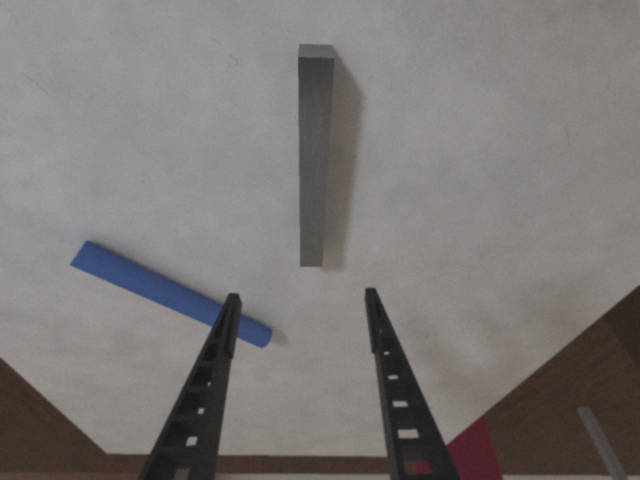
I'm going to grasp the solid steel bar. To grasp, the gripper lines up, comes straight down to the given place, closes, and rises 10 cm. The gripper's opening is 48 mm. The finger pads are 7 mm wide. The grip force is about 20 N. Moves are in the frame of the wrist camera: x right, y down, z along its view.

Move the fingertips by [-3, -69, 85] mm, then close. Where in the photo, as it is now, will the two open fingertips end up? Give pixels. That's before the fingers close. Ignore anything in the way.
[266, 166] and [342, 162]

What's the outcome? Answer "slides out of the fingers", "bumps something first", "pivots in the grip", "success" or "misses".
success

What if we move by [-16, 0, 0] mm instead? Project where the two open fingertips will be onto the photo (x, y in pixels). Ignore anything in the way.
[199, 298] and [323, 293]

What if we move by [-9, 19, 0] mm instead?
[216, 347] and [340, 342]

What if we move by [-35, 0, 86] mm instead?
[216, 275] and [291, 272]

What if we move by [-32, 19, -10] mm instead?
[144, 357] and [277, 351]

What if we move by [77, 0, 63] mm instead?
[402, 280] and [487, 276]

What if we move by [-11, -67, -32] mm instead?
[179, 91] and [341, 83]

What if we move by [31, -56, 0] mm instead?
[321, 153] and [446, 147]

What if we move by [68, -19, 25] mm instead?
[400, 248] and [505, 244]
